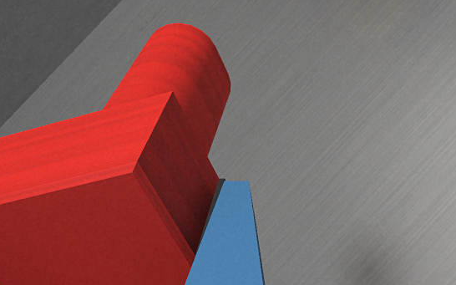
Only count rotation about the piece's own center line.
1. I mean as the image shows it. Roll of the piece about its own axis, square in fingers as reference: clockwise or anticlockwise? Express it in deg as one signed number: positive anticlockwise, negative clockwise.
14
